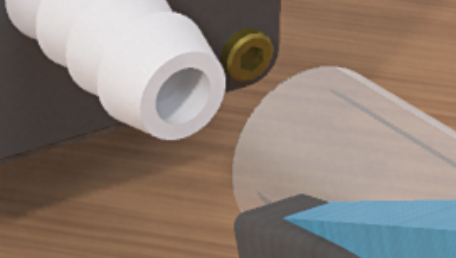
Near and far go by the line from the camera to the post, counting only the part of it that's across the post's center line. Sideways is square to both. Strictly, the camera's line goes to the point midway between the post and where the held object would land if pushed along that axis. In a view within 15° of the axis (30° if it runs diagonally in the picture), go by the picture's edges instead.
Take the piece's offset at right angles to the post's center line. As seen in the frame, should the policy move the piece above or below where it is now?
Below
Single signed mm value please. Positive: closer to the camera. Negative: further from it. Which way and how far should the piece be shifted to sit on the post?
4
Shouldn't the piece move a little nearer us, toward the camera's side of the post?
Yes
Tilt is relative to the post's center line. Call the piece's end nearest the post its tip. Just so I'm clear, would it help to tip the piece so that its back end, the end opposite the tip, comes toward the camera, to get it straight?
No
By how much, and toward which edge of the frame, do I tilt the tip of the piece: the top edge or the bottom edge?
5° toward the top edge
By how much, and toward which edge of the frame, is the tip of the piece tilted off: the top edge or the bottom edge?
5° toward the bottom edge
